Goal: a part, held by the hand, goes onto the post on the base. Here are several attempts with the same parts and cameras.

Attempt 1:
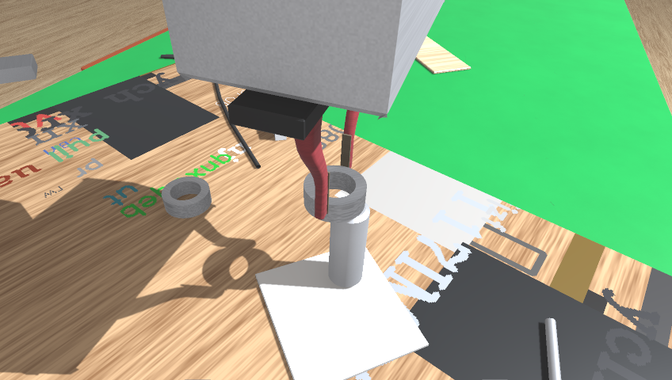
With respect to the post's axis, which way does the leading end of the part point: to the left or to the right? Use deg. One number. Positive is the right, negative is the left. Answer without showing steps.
0.1

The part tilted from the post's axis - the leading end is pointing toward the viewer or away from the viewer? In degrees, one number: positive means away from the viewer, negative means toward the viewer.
0.2

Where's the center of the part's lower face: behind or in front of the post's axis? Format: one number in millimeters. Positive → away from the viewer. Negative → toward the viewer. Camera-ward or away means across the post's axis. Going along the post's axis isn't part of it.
2.4
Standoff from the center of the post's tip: 0.2 mm

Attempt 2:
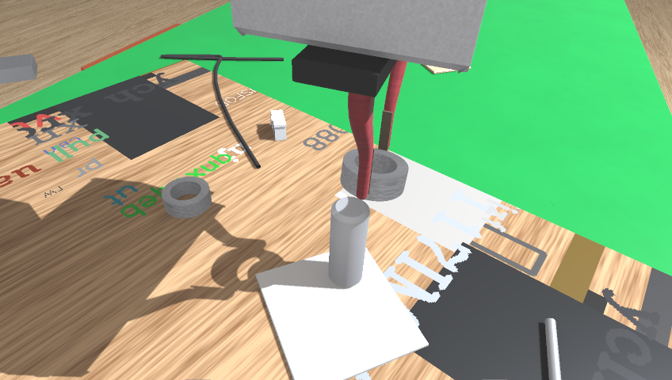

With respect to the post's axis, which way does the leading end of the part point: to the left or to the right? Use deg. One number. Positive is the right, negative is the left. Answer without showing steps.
-3.2

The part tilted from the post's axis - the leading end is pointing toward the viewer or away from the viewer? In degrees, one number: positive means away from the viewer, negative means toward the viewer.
-8.0

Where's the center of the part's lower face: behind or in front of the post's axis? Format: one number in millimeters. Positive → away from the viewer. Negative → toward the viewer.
1.8
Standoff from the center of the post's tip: 13.0 mm

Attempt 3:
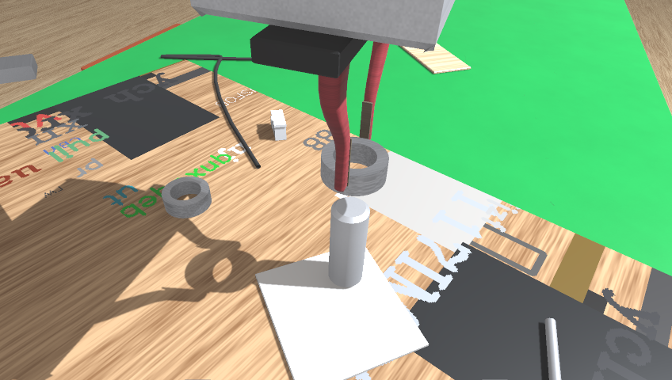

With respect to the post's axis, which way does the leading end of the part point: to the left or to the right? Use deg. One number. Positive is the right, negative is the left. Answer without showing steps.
0.0

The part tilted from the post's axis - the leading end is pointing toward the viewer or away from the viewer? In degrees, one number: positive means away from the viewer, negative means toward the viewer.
0.0

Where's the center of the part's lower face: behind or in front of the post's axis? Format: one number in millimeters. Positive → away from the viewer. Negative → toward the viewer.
0.0
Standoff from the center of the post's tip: 17.9 mm

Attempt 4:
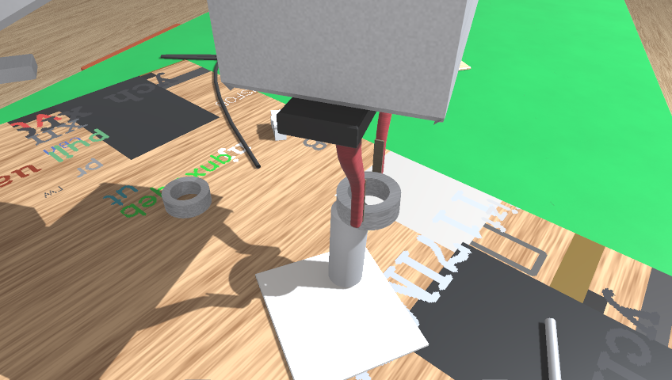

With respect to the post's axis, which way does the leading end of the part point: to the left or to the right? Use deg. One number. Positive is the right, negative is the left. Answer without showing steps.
3.7

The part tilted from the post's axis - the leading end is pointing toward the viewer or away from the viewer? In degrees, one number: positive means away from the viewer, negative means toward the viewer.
0.5

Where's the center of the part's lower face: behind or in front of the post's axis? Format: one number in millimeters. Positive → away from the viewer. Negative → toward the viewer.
-1.4
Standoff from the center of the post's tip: 1.0 mm

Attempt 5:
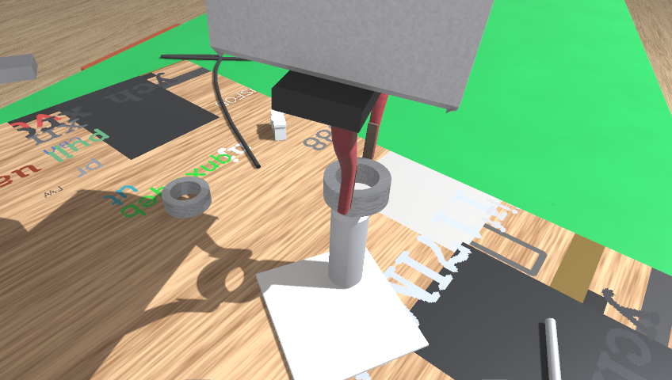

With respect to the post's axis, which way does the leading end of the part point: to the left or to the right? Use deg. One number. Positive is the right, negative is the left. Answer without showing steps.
1.0

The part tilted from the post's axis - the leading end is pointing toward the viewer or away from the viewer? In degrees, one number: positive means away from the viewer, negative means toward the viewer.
-1.4

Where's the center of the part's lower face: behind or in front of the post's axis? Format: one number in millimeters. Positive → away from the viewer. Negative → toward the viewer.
-5.2
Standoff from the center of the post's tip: 11.2 mm

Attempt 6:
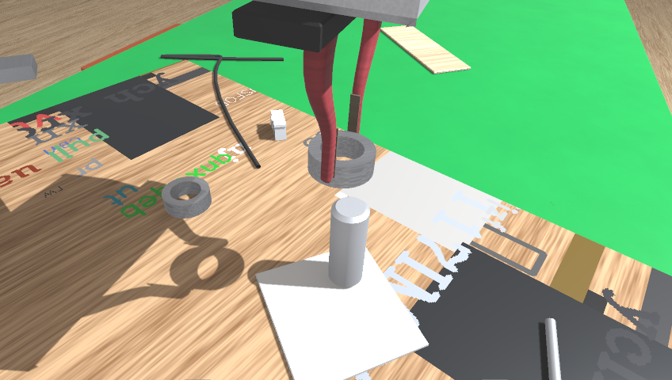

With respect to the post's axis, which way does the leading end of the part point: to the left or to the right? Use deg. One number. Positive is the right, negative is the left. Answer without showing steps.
-1.1

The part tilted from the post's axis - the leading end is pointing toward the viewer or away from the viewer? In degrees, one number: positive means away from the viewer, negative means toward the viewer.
-1.6

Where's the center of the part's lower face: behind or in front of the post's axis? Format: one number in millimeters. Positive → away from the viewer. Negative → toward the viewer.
0.9
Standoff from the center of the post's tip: 20.4 mm

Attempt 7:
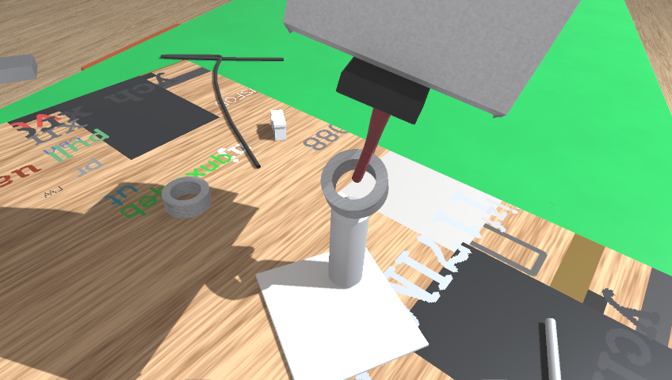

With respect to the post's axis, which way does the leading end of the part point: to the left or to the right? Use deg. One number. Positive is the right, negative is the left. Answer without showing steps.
7.4

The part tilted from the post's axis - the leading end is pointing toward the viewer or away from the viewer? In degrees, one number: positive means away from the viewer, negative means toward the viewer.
28.6

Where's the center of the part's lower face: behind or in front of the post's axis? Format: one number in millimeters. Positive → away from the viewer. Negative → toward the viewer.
-0.4
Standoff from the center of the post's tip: 11.2 mm

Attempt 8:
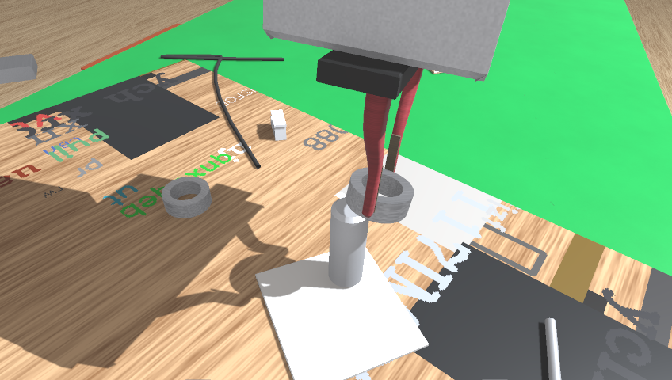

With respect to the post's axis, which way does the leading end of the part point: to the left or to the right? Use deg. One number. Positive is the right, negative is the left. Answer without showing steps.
-7.8

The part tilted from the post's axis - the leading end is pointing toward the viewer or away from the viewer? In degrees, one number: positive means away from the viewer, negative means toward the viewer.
-7.2

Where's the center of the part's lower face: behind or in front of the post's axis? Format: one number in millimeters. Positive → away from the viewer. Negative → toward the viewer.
-1.5
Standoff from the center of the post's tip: 4.5 mm
